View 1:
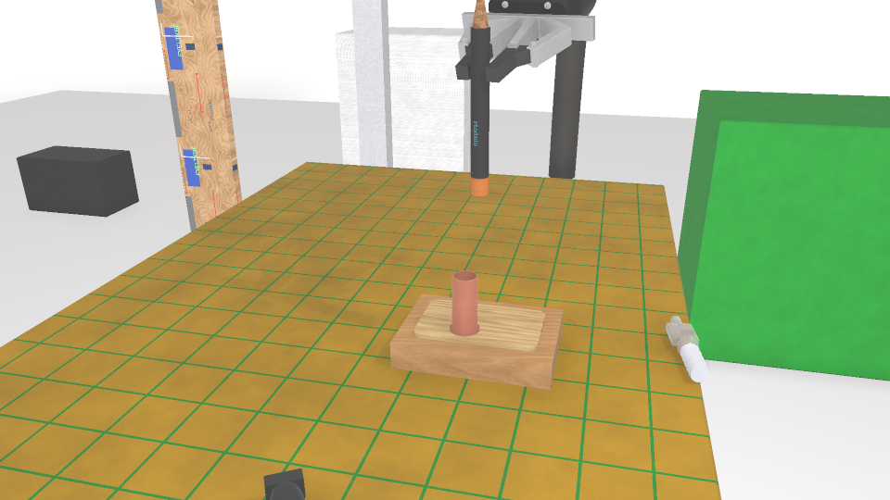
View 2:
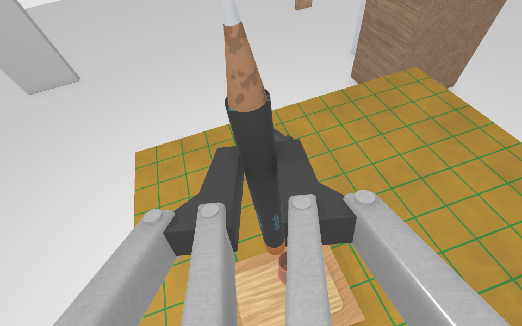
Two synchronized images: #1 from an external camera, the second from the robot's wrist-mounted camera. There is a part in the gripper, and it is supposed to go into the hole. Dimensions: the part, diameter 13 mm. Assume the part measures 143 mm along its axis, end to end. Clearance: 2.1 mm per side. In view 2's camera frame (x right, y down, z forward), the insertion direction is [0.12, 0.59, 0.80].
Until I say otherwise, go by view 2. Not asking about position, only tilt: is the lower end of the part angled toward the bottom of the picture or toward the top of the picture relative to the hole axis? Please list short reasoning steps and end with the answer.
Lower end at (275, 245)
50 mm back along its center line: (268, 210)
If it were straight, that would be at (268, 212)
The difference has a component of 2.7 px toward the top of the picture
At about 1.85 px/mm, that's 2.7 / 1.85 = 1.5 mm
Its rear end leans asin(1.5 / 50) = 2° that way, so its lower end points toward the bottom of the picture
=> Down
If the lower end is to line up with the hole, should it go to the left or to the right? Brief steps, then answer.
Lower end at (275, 245), hole at (288, 261)
Gap along the axis ≈ 63.8 mm
Pushed straight in, it lands at (280, 269)
Its miss has a component of 8.8 px to the left
Scale that way ≈ 1.14 px/mm
Offset = 8.8 / 1.14 = 7.7 mm
=> Right
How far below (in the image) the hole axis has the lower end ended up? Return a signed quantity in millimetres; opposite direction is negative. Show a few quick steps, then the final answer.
Lower end at (275, 245), hole at (288, 261)
Gap along the axis ≈ 63.8 mm
Pushed straight in, it lands at (280, 269)
Its miss has a component of 7.9 px toward the bottom of the picture
Scale that way ≈ 1.19 px/mm
Offset = 7.9 / 1.19 = 6.6 mm
=> 6.6
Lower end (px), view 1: (479, 194)
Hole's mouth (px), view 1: (465, 275)
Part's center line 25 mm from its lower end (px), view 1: (479, 161)
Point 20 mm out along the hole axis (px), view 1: (465, 251)
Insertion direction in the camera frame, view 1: [0.00, 0.92, 0.38]
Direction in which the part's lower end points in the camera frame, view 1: [0.01, 0.91, 0.41]
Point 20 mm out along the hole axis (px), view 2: (288, 254)
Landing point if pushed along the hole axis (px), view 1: (478, 274)
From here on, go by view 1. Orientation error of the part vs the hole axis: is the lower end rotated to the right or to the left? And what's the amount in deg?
1° right
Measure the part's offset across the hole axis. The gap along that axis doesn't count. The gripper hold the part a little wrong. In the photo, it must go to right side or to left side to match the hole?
Left side
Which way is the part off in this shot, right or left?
It's off to the right.
